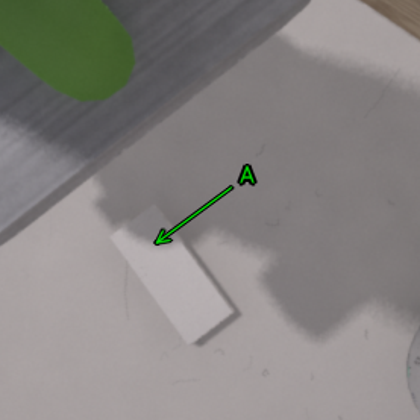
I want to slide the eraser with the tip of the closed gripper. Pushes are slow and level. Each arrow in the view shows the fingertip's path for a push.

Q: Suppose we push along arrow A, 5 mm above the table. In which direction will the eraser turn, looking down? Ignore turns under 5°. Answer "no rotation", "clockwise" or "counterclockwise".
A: counterclockwise
